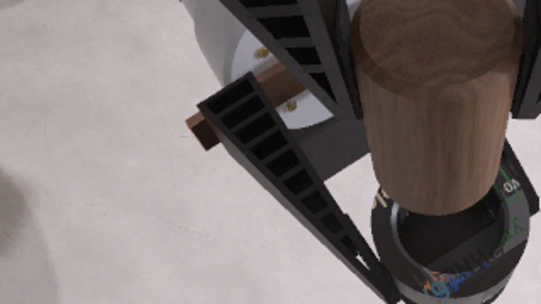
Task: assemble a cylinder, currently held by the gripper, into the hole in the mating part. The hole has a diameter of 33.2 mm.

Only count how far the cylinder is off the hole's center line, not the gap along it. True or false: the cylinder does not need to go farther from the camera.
True

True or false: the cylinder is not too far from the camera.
False

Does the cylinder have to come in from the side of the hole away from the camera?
Yes

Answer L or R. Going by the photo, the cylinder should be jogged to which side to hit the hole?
R

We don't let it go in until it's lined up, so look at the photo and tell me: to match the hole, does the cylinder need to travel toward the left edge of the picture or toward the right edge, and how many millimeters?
Toward the right edge, 4.6 mm

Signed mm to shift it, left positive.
-4.6 mm

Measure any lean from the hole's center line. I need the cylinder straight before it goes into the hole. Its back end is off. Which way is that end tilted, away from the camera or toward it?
Away from the camera.

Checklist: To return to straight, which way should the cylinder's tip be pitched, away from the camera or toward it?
The tip should be pitched 5.0° away from the camera.
